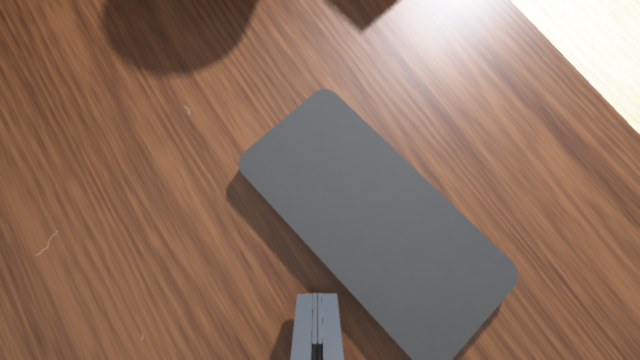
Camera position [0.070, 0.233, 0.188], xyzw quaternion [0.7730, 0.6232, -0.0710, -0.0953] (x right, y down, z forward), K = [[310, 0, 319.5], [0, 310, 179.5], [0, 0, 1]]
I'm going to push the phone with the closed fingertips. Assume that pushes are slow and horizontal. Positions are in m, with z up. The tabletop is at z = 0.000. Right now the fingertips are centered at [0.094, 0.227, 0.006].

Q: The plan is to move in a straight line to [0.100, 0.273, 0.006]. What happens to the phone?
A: It slides, and turns counterclockwise by about 20° (seen from above).

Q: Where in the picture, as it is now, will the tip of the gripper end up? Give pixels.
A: [399, 294]

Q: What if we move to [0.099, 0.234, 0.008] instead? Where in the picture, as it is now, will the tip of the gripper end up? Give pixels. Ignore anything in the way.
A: [331, 309]
